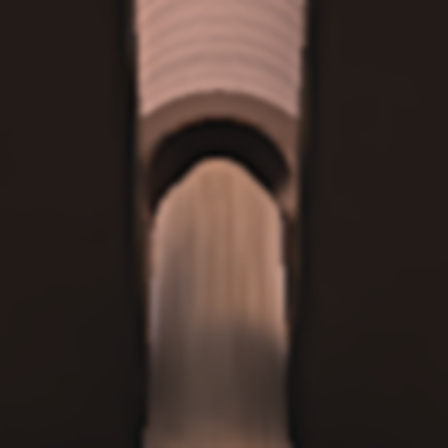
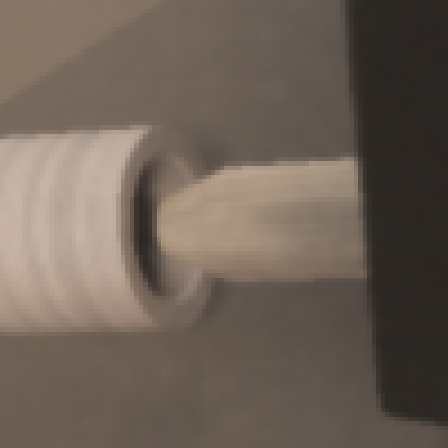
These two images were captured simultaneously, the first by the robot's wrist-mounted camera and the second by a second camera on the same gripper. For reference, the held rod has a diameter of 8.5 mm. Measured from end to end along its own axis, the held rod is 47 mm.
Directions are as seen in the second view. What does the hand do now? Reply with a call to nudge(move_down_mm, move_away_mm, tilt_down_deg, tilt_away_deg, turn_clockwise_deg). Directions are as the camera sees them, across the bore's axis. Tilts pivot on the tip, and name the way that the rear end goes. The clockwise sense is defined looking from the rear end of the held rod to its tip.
nudge(0.0, 0.0, 0, 0, 0)
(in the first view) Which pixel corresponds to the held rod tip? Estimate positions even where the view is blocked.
[218, 191]
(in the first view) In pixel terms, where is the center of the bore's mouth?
[218, 190]
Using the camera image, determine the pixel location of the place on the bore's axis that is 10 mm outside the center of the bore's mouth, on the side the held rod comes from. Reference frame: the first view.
[217, 267]
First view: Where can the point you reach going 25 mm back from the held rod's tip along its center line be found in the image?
[217, 399]
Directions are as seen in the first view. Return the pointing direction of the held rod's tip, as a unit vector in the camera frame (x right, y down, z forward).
[0.02, -0.67, 0.74]
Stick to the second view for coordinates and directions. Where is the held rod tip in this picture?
[172, 228]
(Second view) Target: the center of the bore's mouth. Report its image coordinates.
[170, 228]
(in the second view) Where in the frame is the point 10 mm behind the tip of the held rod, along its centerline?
[292, 221]
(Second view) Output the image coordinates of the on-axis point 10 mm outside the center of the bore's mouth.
[291, 222]
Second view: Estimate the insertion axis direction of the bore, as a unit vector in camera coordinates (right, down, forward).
[-0.93, 0.00, 0.36]
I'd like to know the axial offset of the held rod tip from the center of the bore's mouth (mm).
0.2 mm
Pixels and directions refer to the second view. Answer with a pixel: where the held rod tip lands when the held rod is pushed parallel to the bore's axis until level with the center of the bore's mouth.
[170, 228]
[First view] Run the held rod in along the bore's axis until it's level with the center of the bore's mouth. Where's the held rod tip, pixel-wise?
[218, 190]
